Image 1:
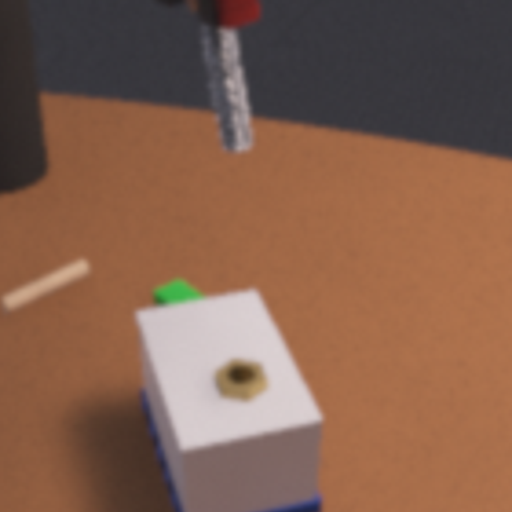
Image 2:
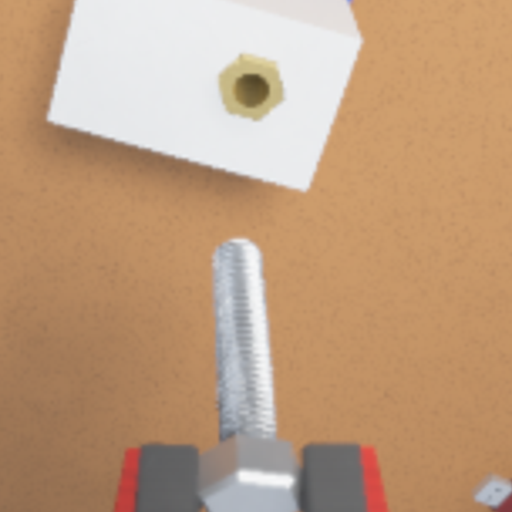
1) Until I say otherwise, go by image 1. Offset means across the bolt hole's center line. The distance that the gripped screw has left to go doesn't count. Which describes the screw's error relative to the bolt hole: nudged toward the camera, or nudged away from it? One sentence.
It's nudged away from the camera.

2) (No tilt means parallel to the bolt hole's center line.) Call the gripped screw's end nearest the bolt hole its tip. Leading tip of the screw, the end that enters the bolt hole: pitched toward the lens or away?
Away

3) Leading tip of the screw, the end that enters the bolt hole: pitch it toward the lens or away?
Toward the lens

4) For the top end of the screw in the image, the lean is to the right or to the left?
left
